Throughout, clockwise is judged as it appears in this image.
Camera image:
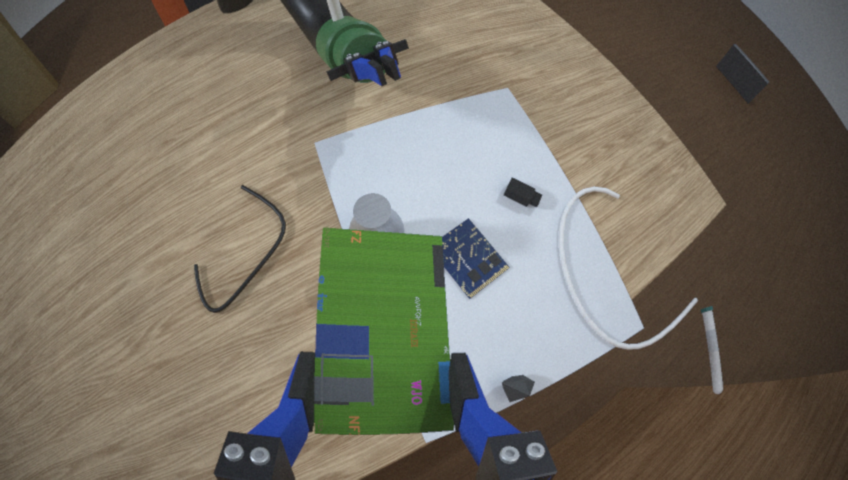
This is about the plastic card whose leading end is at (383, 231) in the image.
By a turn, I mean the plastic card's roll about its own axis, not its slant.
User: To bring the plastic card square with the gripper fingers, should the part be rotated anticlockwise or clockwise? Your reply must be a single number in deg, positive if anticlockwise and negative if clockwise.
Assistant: 7.8
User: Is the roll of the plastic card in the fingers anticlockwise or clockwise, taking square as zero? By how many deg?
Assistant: 7.8° clockwise
